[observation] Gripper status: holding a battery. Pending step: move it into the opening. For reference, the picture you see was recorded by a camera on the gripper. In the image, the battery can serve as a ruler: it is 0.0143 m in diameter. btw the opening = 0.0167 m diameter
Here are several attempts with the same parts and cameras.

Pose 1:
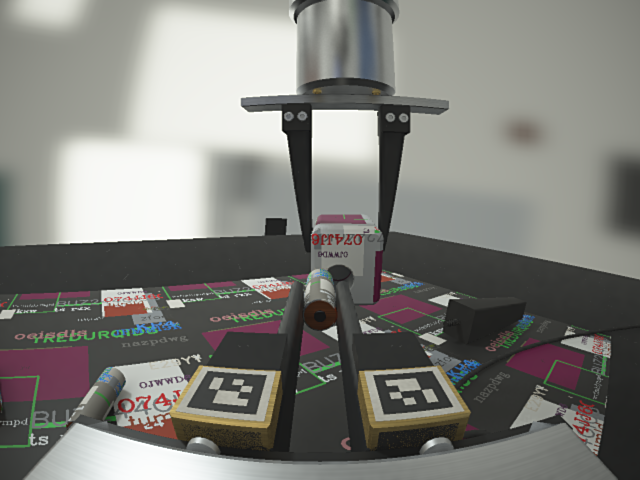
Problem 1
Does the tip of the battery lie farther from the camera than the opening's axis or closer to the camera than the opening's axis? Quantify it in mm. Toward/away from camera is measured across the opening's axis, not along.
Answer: Farther, 0.8 mm
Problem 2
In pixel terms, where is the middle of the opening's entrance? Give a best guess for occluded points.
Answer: [338, 279]

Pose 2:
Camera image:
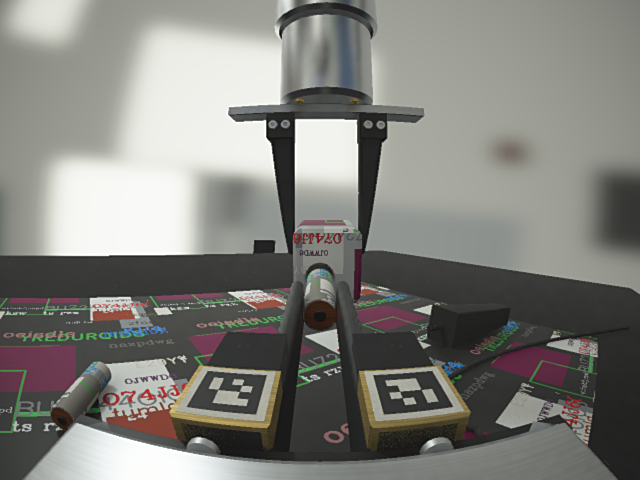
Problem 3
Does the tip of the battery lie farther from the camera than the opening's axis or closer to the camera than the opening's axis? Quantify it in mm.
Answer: 0.0 mm
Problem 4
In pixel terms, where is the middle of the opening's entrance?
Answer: [320, 277]

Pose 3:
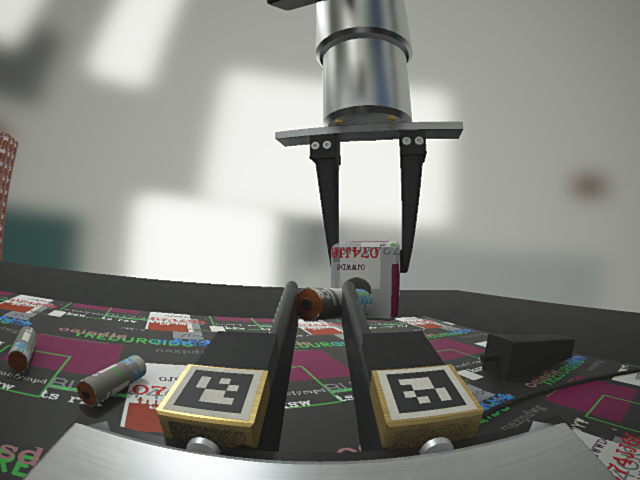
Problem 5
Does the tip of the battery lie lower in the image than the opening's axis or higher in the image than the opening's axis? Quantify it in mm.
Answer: Lower, 3.8 mm
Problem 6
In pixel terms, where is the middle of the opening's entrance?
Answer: [356, 292]

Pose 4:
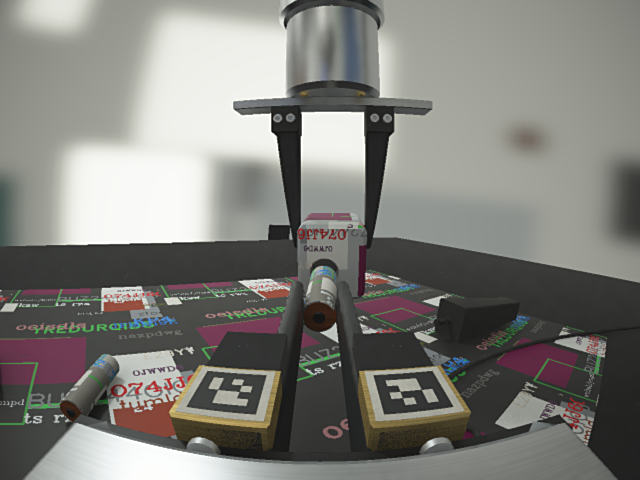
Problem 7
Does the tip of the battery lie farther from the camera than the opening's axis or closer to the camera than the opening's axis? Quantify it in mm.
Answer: Farther, 0.3 mm
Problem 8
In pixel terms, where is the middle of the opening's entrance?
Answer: [324, 273]

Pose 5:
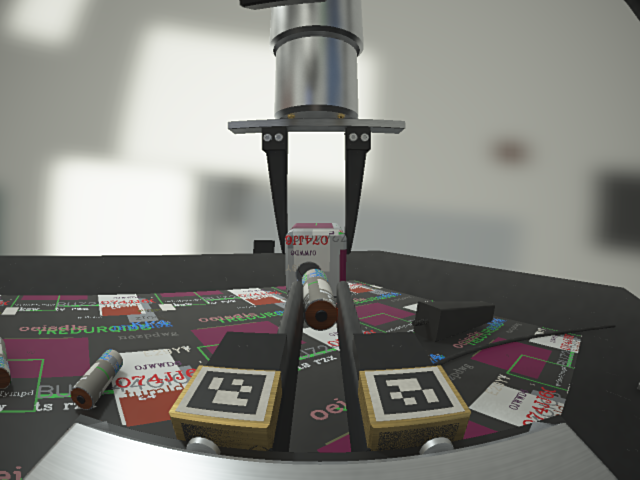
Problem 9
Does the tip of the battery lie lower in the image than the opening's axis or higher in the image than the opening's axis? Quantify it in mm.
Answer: Higher, 4.4 mm
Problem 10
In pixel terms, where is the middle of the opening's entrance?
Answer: [309, 274]

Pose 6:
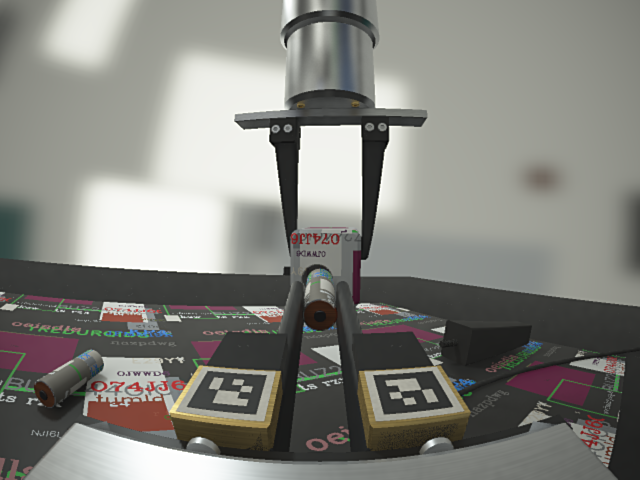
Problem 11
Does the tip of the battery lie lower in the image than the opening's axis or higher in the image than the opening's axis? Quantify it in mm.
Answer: Lower, 0.5 mm
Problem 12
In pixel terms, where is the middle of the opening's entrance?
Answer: [317, 279]

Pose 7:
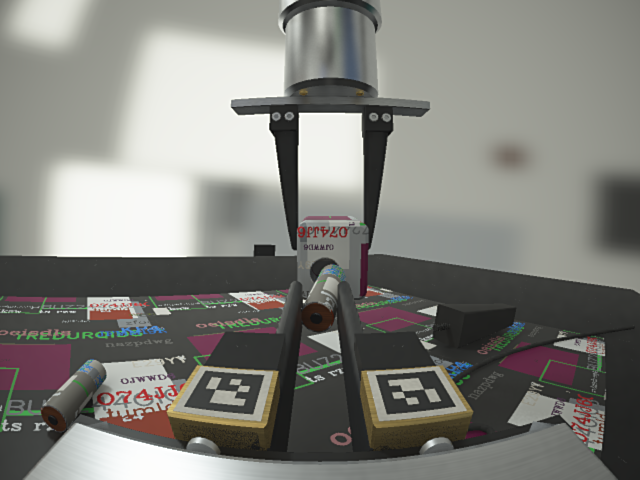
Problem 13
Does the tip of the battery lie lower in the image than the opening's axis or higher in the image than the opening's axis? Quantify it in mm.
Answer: Lower, 1.7 mm
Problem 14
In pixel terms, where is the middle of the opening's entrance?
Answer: [325, 273]

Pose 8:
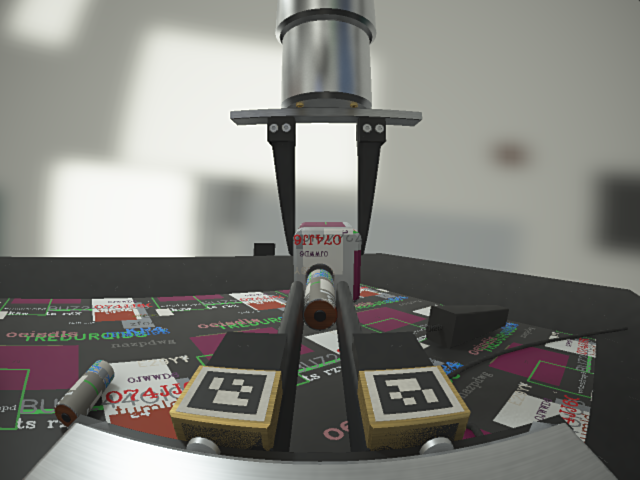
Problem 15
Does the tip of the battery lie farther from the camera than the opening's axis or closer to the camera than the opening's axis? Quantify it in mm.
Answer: Closer, 0.9 mm
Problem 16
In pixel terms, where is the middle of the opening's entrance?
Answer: [320, 278]
